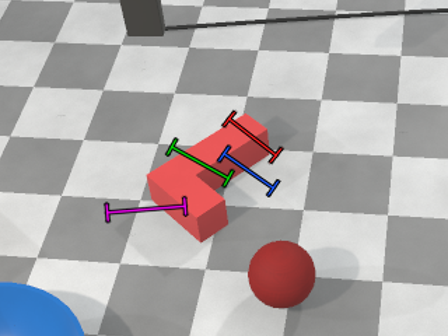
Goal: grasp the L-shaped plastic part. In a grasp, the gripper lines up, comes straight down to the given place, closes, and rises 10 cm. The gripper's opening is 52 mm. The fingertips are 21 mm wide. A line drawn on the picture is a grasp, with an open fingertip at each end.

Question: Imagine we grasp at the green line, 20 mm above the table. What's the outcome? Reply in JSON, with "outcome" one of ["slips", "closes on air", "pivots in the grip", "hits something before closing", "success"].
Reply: {"outcome": "success"}
